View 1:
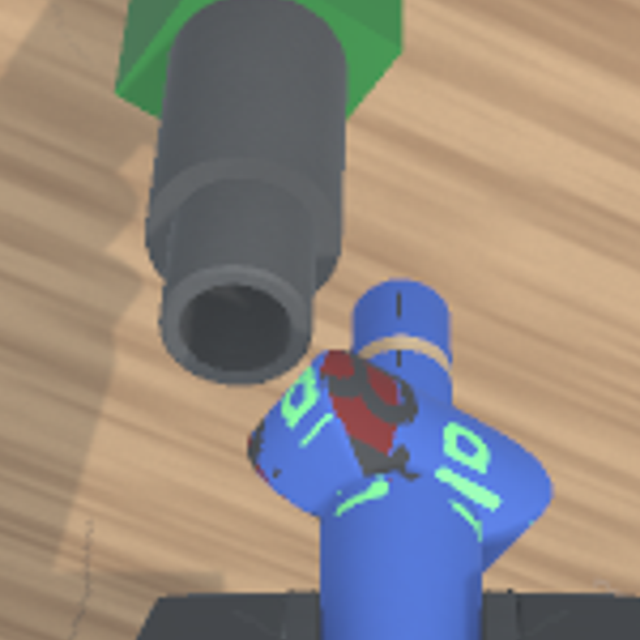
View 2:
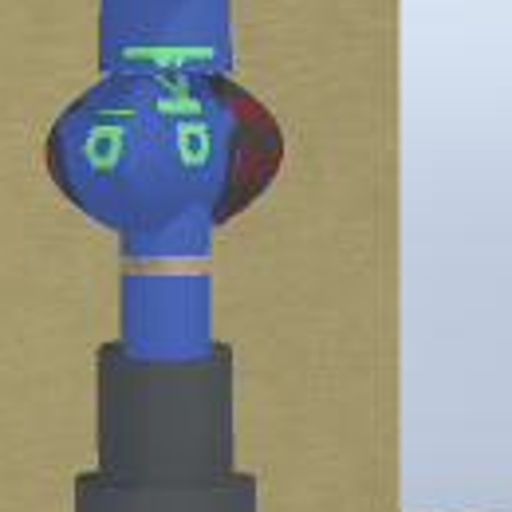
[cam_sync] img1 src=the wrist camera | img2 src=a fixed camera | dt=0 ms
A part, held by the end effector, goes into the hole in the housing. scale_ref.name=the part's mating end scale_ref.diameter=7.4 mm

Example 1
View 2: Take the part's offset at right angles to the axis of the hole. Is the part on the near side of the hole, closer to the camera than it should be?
Yes

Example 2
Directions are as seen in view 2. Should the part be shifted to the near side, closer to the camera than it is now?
No
